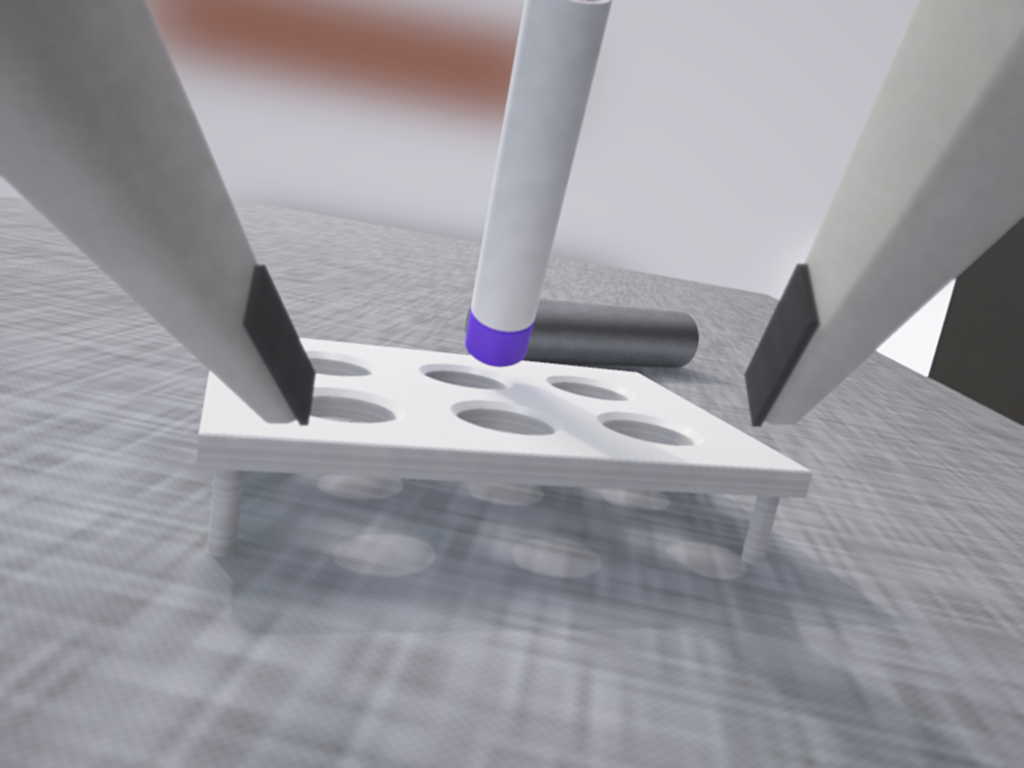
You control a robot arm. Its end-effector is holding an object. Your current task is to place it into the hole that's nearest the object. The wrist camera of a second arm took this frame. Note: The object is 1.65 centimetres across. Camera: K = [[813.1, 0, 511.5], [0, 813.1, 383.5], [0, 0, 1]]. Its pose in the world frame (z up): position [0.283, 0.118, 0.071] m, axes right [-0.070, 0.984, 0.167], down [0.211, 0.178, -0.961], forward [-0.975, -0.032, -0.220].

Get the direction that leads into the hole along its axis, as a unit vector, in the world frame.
[0.00, 0.00, -1.00]

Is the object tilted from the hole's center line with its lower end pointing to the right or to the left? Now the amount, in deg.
1 degree left

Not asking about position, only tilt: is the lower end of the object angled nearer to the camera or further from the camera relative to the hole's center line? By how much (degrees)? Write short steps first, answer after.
If it were straight, the object would be seen about 80° from end-on
It's seen about 51° from end-on
Its upper end leans 80 - 51 = 29° nearer to the camera, so its lower end points further from the camera
So: 29 degrees further

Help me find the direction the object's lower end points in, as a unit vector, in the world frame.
[-0.48, -0.06, -0.88]

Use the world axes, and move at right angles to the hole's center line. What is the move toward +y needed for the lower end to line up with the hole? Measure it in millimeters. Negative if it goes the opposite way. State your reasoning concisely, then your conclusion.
Move to the right ≈ -6.3 mm, along [-0.08, 1.00, 0.00]
Move further from the camera ≈ -3.2 mm, along [-1.00, -0.08, 0.00]
y: -6.3 × 1.0 + -3.2 × -0.08 = -6.0 mm
So: -6.0

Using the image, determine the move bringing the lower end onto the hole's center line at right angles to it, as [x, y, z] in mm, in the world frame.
[3.6, -6.0, 0.0]
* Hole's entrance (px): (466, 375)
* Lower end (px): (495, 349)
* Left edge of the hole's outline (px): (424, 369)
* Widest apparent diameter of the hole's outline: 85 px
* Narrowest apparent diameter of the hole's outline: 19 px
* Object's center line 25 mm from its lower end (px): (511, 271)
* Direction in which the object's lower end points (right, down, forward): [-0.17, 0.73, 0.66]
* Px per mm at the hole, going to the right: 3.8
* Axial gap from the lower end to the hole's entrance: 7.7 mm
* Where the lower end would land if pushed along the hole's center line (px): (490, 377)
